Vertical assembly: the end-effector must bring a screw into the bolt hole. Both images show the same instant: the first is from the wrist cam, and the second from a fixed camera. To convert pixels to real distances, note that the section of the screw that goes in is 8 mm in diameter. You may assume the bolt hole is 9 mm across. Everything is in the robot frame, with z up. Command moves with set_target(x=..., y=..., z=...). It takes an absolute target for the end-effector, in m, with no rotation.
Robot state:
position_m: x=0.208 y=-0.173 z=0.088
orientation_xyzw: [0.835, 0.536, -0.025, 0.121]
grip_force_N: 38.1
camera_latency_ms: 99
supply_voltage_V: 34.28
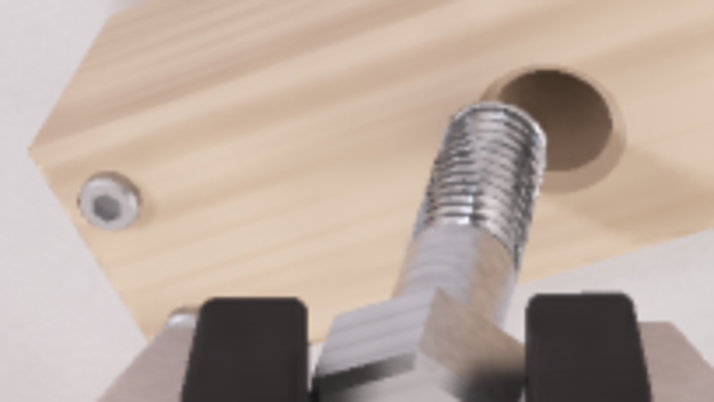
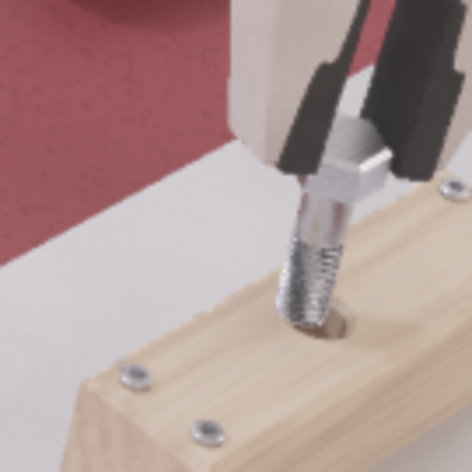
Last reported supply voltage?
34.28 V

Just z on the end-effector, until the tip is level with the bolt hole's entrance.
set_target(x=0.208, y=-0.173, z=0.086)

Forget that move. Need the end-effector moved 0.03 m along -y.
set_target(x=0.208, y=-0.203, z=0.088)
